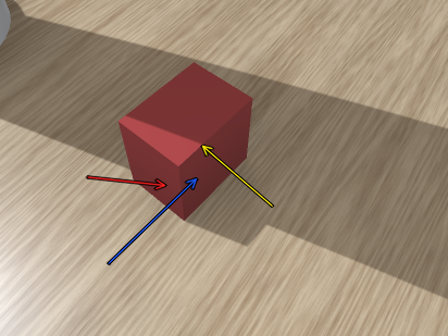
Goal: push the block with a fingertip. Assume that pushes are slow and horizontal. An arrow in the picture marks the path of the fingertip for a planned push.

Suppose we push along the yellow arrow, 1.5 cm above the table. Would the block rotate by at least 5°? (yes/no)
yes
